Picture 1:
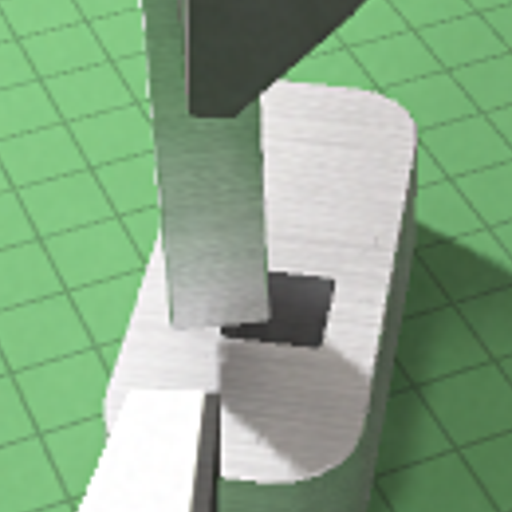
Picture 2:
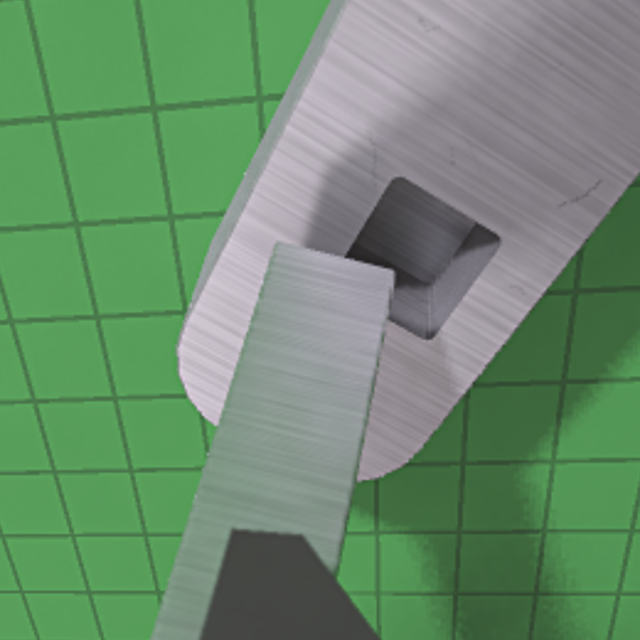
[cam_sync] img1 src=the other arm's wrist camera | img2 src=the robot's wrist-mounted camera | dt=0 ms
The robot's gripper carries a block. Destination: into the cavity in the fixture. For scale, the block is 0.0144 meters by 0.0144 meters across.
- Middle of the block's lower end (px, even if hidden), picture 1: [215, 290]
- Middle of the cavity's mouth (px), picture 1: [278, 307]
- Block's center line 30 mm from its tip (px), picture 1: [206, 149]
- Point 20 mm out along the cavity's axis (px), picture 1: [278, 204]
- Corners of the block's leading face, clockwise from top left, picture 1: [168, 261], [254, 252], [264, 320], [175, 330]
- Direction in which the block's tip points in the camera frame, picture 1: [0.03, 0.77, 0.64]
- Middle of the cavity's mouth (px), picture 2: [413, 263]
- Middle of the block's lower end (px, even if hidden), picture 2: [323, 306]
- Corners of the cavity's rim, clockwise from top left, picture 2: [395, 172], [505, 239], [429, 343], [327, 285]
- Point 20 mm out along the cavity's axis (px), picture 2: [408, 346]
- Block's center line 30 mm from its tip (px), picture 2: [279, 478]
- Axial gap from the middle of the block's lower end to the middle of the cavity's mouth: 8.0 mm
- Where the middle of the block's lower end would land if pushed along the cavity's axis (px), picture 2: [328, 275]
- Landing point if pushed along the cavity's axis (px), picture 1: [216, 330]
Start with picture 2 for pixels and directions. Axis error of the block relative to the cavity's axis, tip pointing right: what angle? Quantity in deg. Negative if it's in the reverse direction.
3
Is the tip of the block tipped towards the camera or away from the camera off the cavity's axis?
Towards
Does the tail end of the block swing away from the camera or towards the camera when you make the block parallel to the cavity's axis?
Towards
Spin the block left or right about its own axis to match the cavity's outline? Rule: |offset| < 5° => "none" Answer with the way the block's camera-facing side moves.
Right
